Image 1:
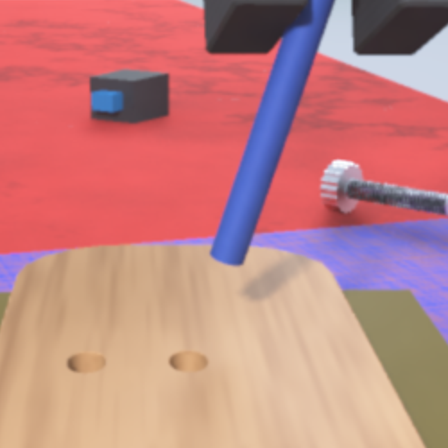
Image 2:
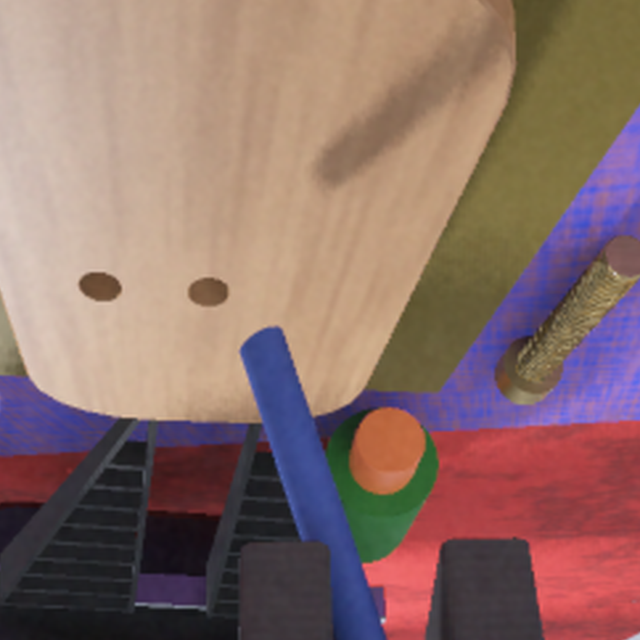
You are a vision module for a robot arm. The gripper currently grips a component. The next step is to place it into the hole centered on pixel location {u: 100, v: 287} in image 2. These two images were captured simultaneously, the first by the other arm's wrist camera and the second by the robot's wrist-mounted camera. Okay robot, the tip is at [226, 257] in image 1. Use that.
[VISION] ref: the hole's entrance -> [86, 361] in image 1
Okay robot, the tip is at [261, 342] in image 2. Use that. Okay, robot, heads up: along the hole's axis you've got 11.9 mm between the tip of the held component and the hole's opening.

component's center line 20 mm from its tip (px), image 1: [271, 127]
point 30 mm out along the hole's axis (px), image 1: [79, 150]
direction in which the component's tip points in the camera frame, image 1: [-0.32, 0.87, 0.38]
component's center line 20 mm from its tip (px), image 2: [310, 489]
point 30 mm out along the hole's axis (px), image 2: [93, 501]
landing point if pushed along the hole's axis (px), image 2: [261, 254]
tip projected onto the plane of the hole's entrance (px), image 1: [225, 333]

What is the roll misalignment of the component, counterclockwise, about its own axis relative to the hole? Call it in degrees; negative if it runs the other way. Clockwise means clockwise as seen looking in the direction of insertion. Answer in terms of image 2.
-14

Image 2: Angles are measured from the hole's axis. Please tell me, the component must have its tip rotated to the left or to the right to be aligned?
To the right.

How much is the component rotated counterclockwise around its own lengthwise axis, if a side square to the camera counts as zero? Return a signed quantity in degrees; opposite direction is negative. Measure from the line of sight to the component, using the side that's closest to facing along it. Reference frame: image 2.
-26

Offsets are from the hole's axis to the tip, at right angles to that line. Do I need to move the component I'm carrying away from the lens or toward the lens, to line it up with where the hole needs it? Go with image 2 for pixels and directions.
I need to move it away from the lens.

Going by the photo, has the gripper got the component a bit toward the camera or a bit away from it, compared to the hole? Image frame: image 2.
A bit toward the camera, 12 mm.

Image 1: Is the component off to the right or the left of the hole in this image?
The right
